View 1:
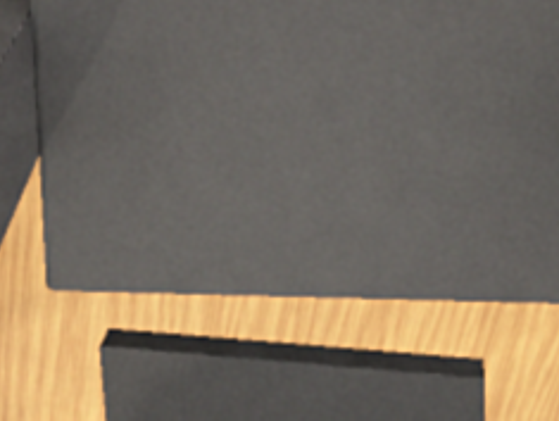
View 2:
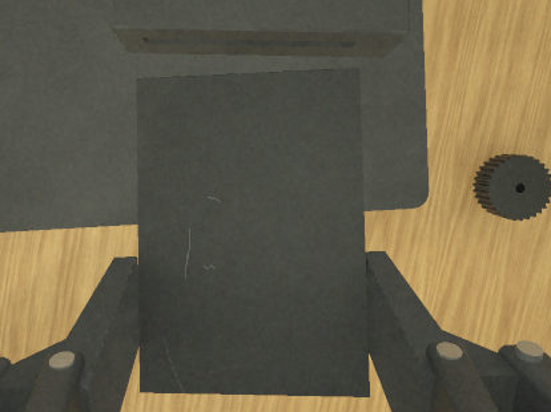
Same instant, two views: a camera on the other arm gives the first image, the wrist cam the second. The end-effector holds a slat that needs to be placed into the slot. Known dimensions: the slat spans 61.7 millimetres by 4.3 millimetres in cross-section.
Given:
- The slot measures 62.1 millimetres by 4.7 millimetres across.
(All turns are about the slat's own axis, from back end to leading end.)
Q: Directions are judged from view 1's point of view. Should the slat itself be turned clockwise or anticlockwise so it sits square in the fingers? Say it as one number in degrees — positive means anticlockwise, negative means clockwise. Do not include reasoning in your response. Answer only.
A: 7

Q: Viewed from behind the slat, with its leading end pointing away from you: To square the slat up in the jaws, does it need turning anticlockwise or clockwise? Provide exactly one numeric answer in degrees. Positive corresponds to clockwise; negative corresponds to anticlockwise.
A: 7

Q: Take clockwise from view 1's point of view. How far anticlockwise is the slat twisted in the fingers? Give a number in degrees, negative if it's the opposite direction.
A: -7

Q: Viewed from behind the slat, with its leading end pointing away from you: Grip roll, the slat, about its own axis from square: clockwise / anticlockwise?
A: Anticlockwise
